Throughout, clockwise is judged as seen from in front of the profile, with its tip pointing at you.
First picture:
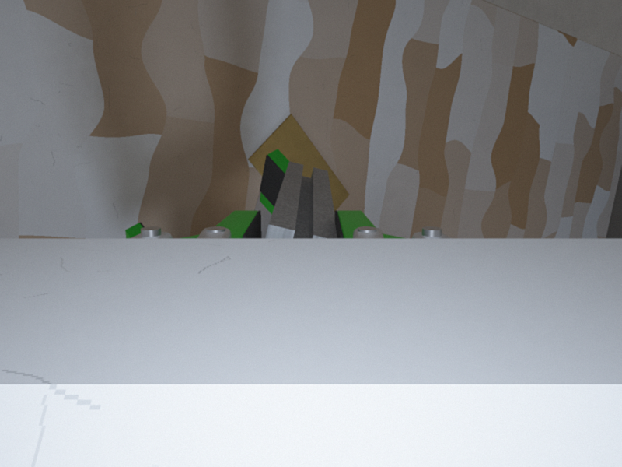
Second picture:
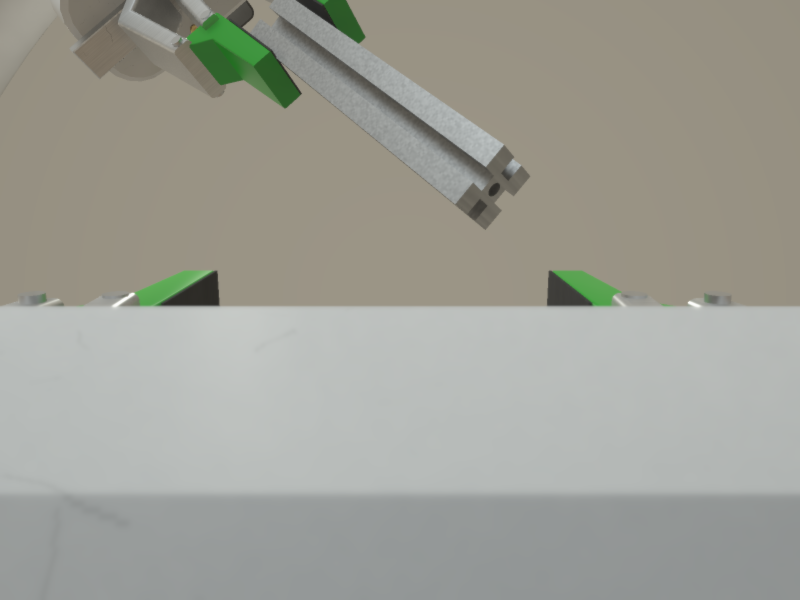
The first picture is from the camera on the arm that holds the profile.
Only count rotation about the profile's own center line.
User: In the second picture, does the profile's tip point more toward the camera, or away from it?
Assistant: Toward
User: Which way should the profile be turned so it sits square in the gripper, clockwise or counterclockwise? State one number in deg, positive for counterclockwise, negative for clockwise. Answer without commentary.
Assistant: -14
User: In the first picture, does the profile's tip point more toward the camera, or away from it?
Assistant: Away
